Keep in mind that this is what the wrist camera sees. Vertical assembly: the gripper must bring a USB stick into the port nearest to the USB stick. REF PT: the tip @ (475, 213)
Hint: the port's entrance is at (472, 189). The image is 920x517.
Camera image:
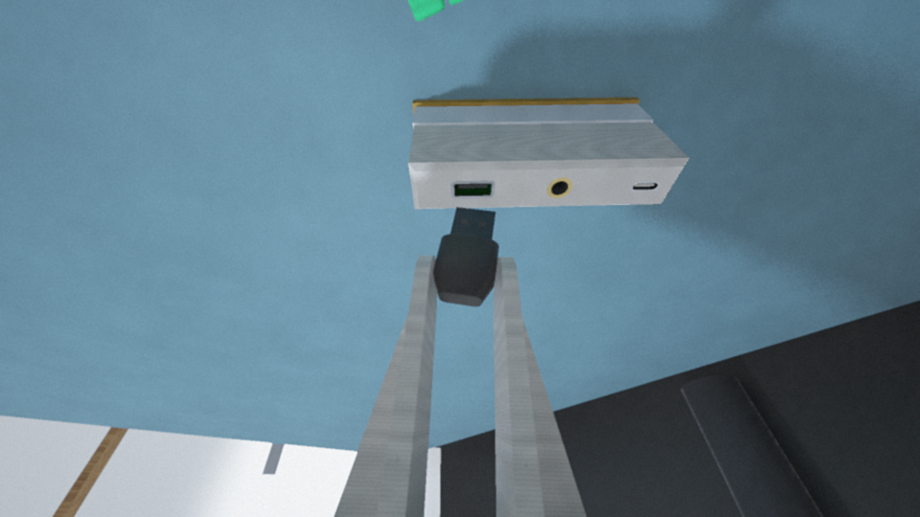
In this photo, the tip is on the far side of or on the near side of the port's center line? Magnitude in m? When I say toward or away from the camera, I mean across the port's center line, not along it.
Near side, 0.0005 m
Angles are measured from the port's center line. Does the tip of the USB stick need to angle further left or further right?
Further left
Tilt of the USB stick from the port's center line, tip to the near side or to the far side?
Near side
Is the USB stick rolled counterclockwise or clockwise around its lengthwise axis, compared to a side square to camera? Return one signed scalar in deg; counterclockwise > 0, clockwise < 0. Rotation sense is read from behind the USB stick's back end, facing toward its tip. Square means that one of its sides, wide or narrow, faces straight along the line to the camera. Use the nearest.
5.2
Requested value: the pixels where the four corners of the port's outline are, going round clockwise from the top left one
(453, 183), (492, 183), (491, 195), (454, 196)
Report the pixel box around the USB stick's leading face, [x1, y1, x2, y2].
[456, 206, 496, 220]
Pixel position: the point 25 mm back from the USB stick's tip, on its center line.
(462, 284)
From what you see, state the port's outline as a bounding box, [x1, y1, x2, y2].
[453, 183, 492, 196]
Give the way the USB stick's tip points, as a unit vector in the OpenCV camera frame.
[0.17, -0.82, 0.55]
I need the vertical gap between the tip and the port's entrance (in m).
0.0129 m
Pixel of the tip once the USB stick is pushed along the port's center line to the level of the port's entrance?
(473, 188)
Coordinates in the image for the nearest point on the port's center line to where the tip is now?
(475, 214)
